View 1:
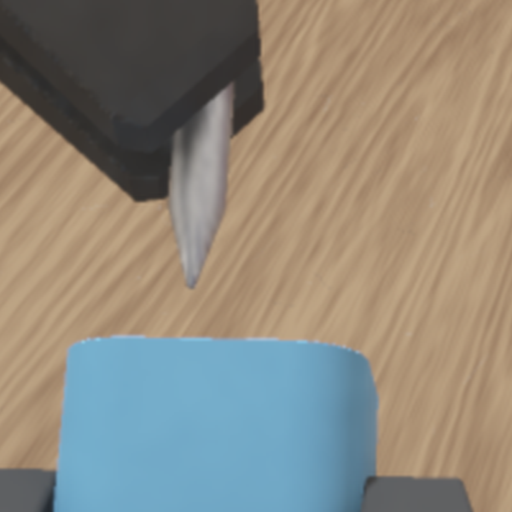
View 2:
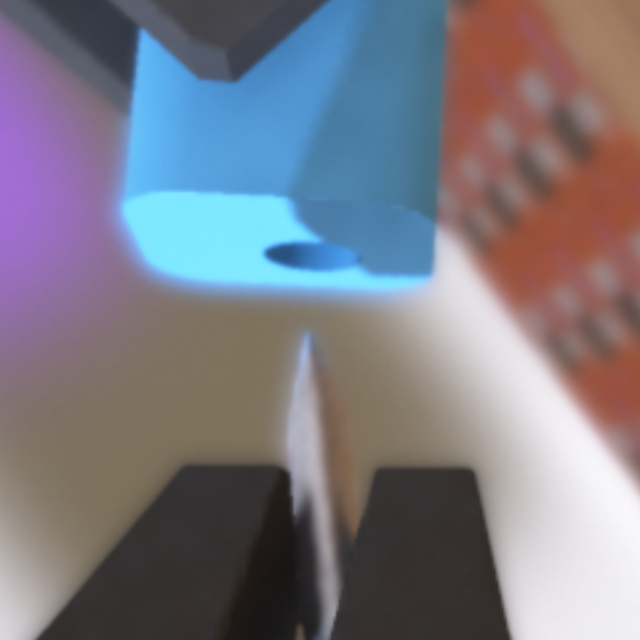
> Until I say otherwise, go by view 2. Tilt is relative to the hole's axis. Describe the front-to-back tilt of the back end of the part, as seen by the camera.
Leaning toward the camera
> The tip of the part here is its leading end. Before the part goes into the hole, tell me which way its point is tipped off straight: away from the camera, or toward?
Away
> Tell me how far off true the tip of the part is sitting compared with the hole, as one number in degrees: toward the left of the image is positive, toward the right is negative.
9°
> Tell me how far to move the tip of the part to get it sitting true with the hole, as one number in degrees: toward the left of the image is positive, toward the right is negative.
-9°
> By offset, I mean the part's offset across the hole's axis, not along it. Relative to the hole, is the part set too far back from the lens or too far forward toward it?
Too far forward toward the lens, 5.2 mm.
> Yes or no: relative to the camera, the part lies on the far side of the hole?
No
